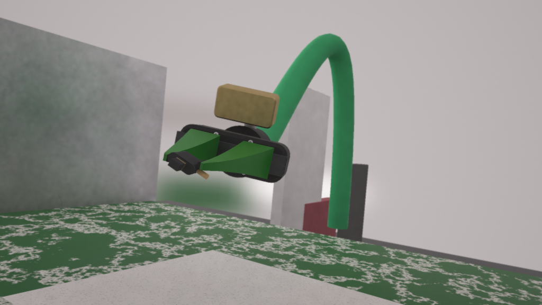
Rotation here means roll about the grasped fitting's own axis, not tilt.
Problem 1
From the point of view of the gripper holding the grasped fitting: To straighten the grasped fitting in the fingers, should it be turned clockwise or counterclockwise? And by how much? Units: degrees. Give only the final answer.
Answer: 21 deg clockwise
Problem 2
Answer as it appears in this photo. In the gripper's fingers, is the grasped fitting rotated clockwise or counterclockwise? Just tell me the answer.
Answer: clockwise
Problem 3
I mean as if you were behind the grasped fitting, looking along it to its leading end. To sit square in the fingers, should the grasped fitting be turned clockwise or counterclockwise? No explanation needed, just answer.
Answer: clockwise
